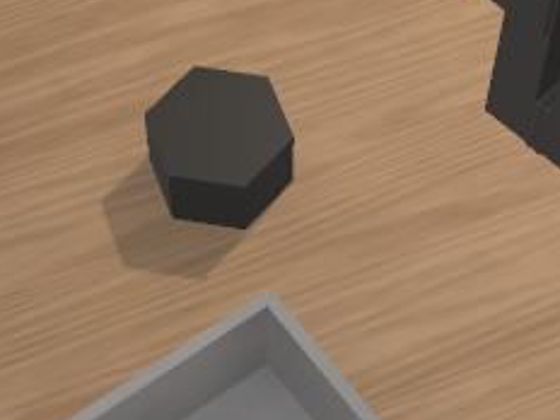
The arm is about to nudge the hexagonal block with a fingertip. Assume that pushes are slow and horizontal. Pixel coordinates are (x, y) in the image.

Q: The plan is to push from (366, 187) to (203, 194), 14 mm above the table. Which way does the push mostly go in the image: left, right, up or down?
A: left

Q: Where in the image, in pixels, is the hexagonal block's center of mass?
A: (219, 148)

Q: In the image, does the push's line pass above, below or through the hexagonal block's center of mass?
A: Below it

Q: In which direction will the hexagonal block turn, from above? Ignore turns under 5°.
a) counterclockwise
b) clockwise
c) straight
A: b
